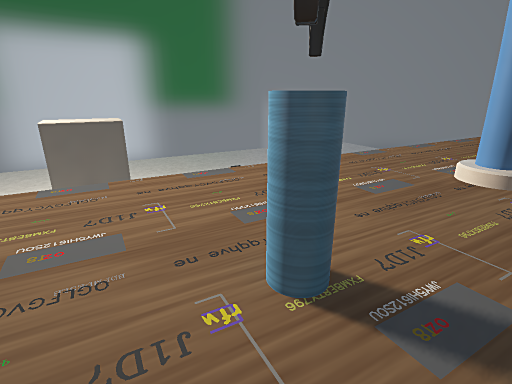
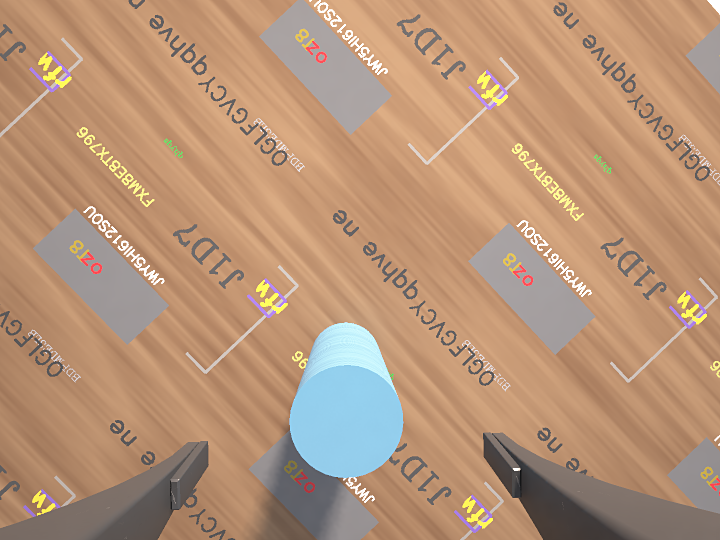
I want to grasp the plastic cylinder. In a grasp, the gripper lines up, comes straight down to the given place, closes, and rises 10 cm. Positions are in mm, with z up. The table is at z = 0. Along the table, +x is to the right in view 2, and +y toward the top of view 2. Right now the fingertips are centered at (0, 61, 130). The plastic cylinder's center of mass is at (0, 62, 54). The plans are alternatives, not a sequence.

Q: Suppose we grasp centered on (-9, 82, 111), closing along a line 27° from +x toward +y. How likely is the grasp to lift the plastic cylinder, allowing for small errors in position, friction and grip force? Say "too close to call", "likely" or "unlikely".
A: unlikely

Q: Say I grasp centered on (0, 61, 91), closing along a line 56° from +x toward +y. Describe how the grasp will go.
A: It's held firmly, and lifts cleanly.

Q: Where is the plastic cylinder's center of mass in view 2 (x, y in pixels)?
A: (345, 381)

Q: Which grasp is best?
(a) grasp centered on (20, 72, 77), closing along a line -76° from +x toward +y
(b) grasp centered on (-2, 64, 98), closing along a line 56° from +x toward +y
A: (b)

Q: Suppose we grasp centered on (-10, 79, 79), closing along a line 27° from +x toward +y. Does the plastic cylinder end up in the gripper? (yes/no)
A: no

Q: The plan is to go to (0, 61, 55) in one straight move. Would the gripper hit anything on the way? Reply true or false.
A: false

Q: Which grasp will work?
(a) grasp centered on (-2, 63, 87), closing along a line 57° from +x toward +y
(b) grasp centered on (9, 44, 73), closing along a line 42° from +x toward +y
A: (a)

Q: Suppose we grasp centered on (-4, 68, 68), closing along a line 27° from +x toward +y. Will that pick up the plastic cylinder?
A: Yes.

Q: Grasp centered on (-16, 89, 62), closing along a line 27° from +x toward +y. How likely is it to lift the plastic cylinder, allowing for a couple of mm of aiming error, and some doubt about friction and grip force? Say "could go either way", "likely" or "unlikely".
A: unlikely

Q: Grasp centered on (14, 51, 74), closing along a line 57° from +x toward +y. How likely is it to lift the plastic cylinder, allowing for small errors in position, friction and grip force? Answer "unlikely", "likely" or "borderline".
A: unlikely
